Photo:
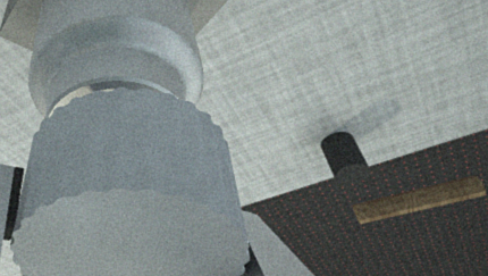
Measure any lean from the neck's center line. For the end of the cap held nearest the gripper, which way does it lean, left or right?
left
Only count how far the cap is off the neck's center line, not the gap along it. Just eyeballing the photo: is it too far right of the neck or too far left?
It's too far right.
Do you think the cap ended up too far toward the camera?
Yes
